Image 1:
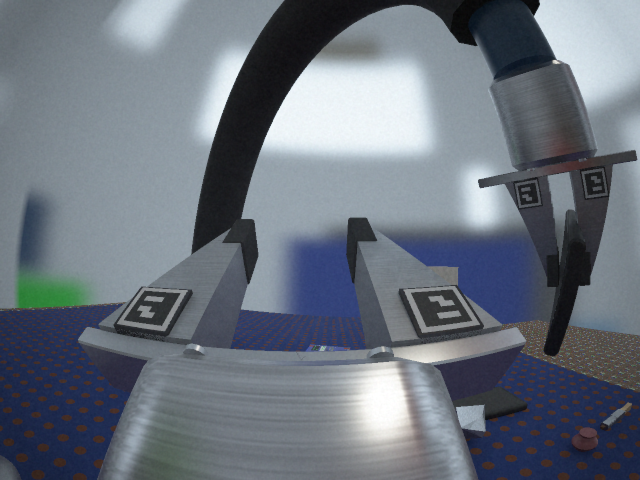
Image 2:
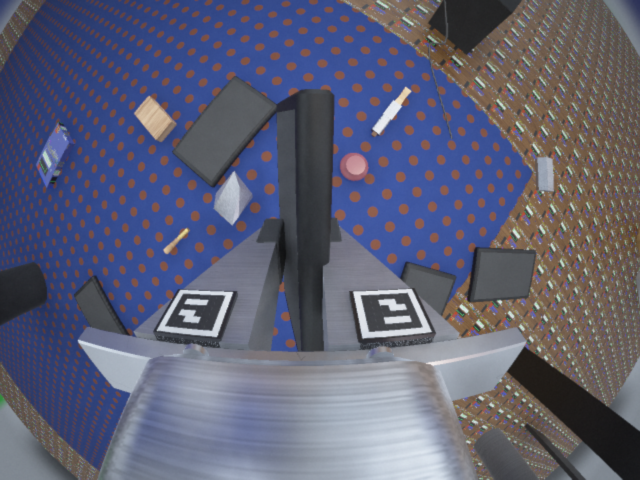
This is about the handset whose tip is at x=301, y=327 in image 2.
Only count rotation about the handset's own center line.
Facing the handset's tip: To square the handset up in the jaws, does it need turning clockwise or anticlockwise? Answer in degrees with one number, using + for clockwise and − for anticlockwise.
-12
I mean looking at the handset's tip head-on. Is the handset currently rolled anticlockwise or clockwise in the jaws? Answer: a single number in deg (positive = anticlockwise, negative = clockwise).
-12
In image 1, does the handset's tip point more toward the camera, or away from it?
toward
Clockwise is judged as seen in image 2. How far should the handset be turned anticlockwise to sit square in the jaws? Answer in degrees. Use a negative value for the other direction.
-12
